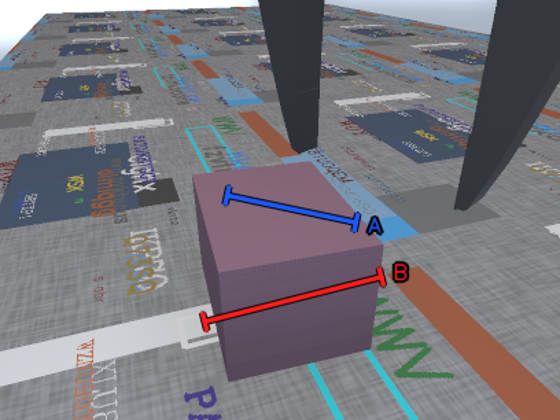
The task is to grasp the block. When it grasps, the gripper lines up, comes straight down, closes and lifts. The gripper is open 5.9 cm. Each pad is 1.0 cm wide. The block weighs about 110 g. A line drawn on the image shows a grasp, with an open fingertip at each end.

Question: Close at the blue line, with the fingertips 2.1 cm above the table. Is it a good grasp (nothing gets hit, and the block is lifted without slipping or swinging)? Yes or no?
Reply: No
